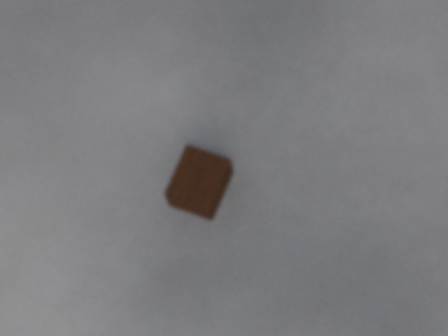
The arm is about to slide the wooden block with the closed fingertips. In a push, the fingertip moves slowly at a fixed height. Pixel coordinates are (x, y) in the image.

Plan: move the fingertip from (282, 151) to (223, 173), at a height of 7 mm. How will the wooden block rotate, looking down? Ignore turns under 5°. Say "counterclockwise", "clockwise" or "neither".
counterclockwise
